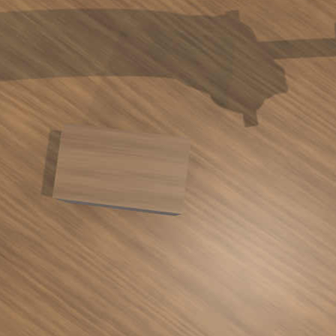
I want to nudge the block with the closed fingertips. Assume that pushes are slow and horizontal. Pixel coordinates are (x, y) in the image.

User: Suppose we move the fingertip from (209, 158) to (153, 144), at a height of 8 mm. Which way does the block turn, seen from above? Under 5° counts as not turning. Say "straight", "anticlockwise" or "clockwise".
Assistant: anticlockwise
